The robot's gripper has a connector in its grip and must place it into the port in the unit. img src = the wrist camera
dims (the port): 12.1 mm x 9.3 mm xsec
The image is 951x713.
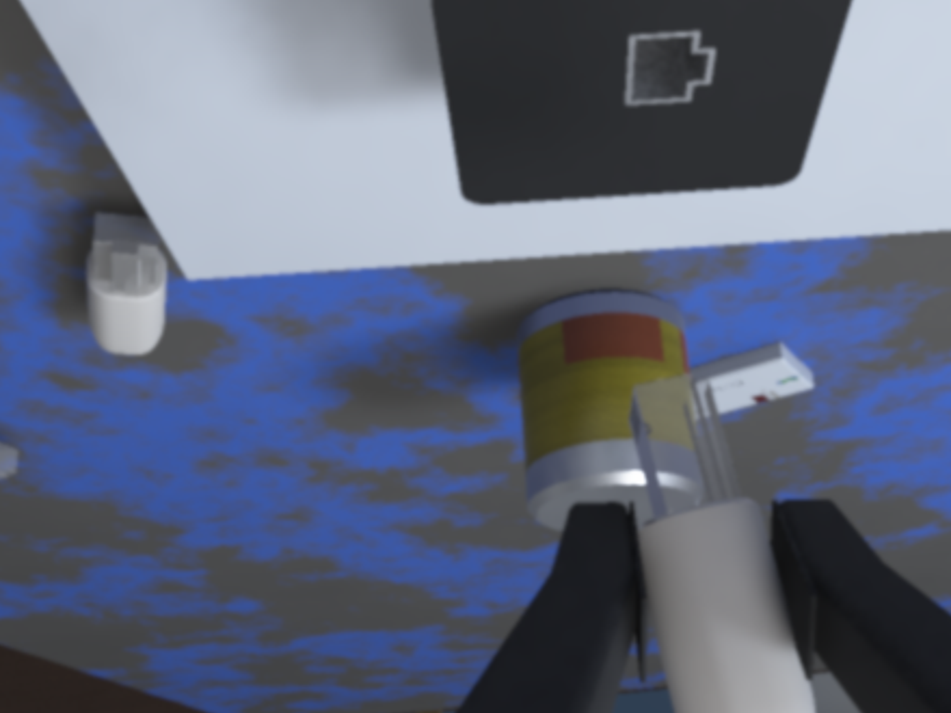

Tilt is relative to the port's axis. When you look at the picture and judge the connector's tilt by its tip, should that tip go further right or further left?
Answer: The tip should go further right.
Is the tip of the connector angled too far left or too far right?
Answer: Too far left
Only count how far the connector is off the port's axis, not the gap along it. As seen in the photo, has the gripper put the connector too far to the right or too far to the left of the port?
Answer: It has put it too far to the left.
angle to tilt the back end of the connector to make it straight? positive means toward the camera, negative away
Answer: +5°
